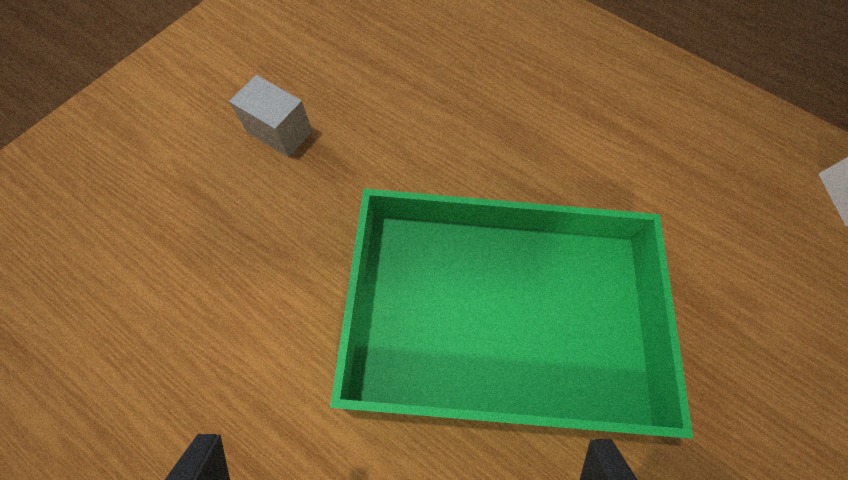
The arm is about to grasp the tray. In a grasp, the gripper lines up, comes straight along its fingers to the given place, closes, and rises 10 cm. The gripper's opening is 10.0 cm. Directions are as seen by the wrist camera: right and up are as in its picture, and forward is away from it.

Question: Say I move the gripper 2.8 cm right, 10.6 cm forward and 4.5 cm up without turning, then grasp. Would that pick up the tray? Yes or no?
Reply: No

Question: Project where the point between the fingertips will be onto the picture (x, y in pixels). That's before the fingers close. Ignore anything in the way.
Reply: [466, 274]

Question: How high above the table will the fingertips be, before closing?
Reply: 2.4 cm
